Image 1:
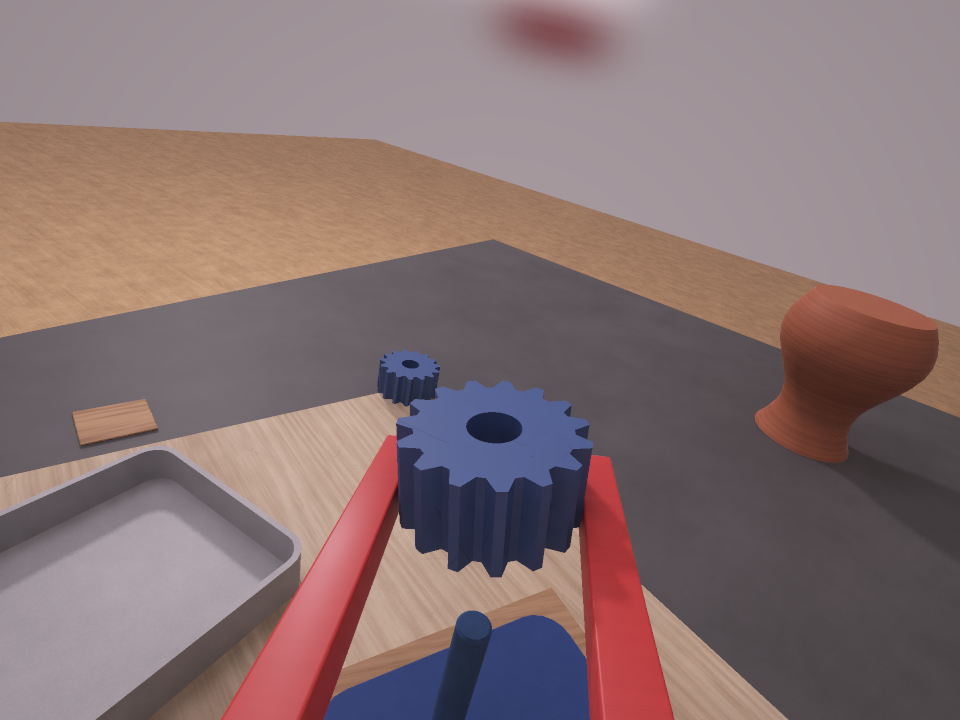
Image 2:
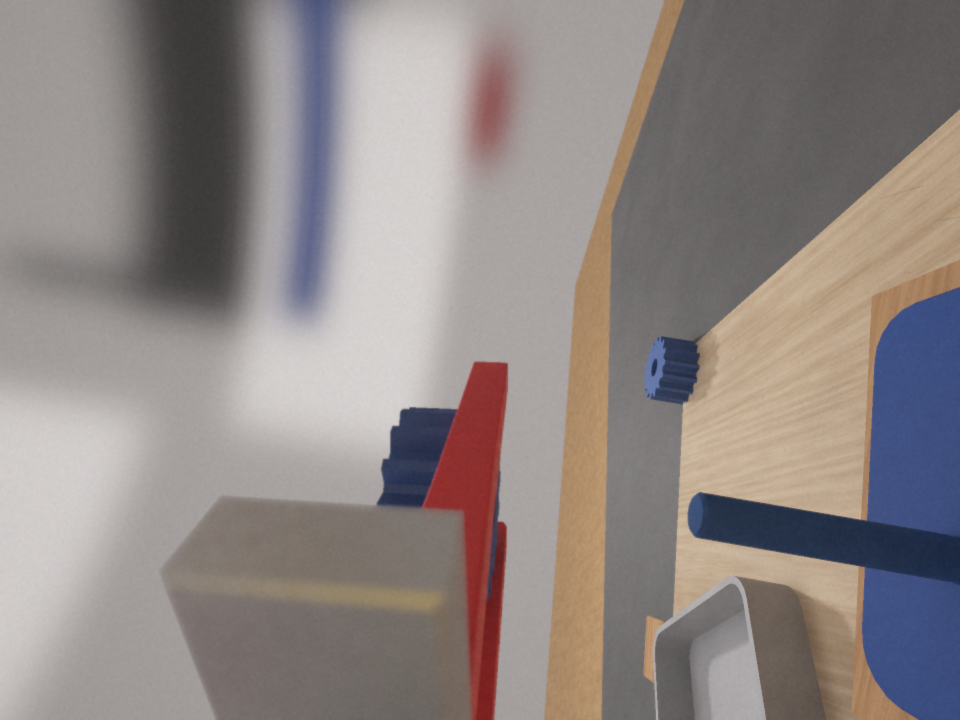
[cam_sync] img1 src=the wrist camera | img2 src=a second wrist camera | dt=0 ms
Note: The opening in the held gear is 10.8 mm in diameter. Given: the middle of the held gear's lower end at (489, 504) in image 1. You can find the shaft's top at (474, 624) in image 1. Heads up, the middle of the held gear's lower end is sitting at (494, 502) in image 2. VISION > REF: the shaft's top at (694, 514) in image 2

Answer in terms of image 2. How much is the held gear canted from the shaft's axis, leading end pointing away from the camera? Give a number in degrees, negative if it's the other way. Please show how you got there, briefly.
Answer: If it were straight, the held gear would be seen about 88° from end-on
It's seen about 94° from end-on
Its tail end leans 94 - 88 = 6° away from the camera, so its leading end points toward the camera
So: -6
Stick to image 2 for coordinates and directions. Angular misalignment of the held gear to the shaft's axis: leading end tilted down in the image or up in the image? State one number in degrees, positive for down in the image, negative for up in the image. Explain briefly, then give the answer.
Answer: Leading end at (494, 502)
10 mm back along its center line: (445, 499)
If it were straight, that would be at (445, 493)
The difference has a component of 5.5 px down in the image
At about 5.02 px/mm, that's 5.5 / 5.02 = 1.1 mm
Its tail end leans asin(1.1 / 10) = 6° that way, so its leading end points up in the image
So: -6
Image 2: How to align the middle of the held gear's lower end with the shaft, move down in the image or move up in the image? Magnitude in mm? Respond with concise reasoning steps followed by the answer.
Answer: Leading end at (494, 502), shaft at (694, 514)
Gap along the axis ≈ 40.4 mm
Pushed straight on, it lands at (691, 536)
Its miss has a component of 22.7 px down in the image
Scale that way ≈ 5.09 px/mm
Offset = 22.7 / 5.09 = 4.5 mm
So: up, 4.5 mm
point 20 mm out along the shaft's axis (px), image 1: (490, 568)
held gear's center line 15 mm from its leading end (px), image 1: (493, 444)
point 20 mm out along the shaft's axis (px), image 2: (596, 497)
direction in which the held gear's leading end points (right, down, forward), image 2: [0.99, 0.03, -0.11]
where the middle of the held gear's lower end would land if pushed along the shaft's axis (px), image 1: (457, 628)
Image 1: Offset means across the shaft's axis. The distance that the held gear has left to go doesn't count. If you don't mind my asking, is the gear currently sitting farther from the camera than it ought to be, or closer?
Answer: closer
